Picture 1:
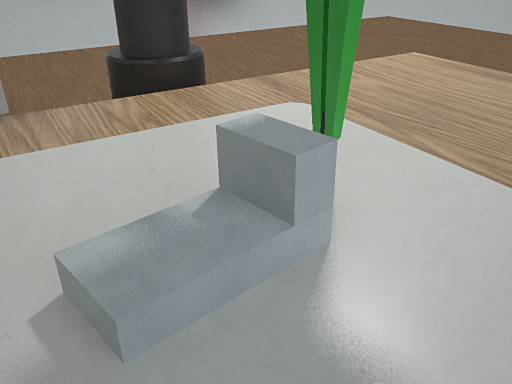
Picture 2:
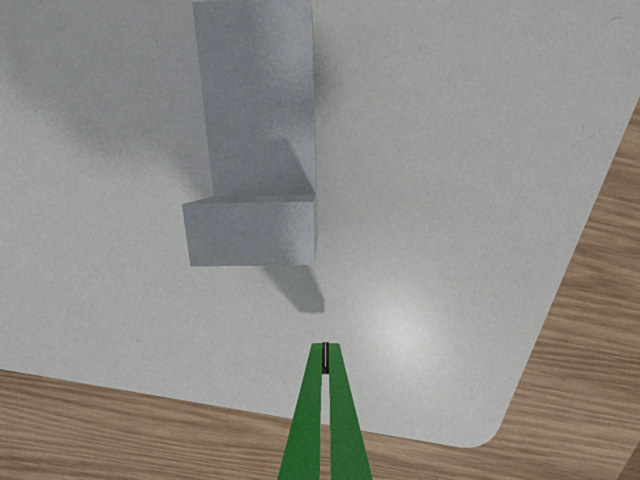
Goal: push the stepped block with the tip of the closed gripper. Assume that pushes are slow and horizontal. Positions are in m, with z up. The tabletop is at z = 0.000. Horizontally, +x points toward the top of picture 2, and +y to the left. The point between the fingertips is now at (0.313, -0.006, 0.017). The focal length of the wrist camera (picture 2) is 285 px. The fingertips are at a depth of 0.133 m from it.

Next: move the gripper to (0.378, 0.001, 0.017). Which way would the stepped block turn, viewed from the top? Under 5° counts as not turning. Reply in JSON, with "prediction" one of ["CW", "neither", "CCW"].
{"prediction": "CCW"}

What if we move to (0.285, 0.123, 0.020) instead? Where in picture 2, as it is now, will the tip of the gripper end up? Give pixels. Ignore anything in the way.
(61, 397)

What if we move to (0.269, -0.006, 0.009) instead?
(325, 409)

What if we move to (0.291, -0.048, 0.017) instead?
(411, 387)

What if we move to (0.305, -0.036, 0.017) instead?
(388, 362)

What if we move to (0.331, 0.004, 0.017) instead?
(304, 311)
